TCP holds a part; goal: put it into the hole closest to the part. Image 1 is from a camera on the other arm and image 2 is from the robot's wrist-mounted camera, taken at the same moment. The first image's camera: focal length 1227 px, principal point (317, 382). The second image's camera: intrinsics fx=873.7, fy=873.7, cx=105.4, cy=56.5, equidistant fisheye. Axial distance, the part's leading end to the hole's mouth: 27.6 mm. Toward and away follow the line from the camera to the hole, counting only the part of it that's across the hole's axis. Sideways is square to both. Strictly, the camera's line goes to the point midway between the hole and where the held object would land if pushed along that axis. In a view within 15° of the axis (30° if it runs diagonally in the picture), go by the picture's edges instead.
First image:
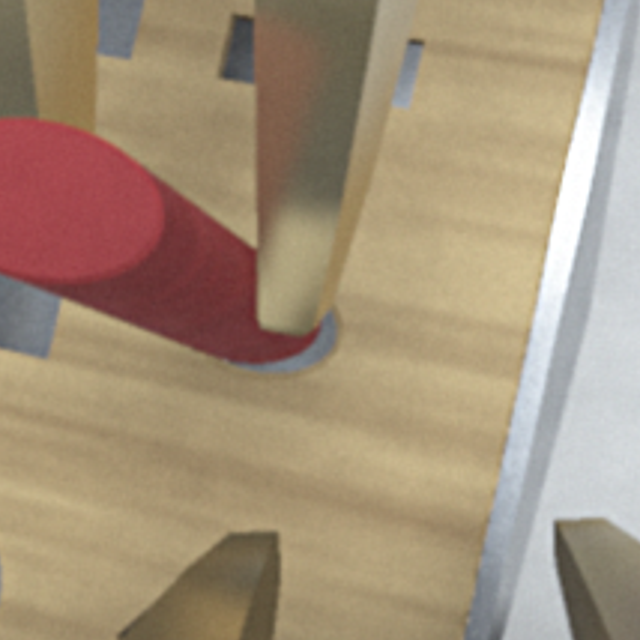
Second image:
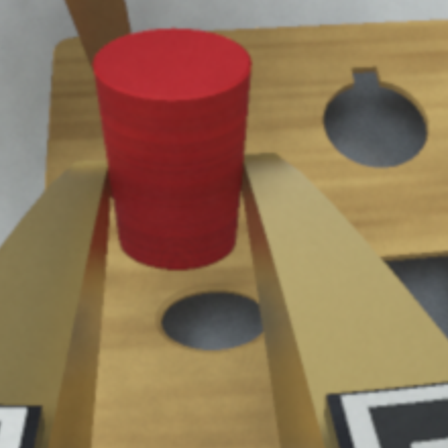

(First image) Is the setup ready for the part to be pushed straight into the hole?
No. Twist the part 3° counterclockwise, as seen from its back end. Move the part 6.4 mm away from the camera. Then push it straight in.
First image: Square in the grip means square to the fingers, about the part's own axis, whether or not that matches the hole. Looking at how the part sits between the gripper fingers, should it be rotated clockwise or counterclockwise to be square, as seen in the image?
Counterclockwise
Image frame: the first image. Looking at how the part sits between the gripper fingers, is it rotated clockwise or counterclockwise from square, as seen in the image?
Clockwise
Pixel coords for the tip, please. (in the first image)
(236, 308)
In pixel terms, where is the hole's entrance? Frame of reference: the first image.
(258, 321)
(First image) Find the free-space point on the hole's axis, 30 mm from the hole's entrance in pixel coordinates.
(173, 280)
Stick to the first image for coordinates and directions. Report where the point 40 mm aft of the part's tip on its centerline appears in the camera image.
(59, 212)
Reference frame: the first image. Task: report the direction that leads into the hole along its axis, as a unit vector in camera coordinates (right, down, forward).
[0.23, 0.09, 0.97]
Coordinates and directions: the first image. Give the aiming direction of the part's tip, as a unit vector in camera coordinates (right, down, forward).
[0.24, 0.10, 0.97]
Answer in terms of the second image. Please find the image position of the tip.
(177, 240)
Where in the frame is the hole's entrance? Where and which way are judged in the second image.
(215, 317)
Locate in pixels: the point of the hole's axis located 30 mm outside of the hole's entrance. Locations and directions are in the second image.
(218, 238)
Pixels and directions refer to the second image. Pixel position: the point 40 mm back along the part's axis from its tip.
(172, 81)
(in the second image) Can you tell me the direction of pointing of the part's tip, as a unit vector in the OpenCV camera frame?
[0.08, 0.64, 0.77]
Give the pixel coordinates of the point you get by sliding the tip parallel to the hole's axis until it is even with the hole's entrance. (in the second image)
(180, 312)
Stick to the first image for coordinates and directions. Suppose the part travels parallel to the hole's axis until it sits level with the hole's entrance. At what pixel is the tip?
(303, 341)
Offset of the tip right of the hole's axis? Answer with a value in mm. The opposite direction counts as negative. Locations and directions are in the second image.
-6.3
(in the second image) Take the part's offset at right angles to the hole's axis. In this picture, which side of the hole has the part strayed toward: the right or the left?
It has strayed toward the left.
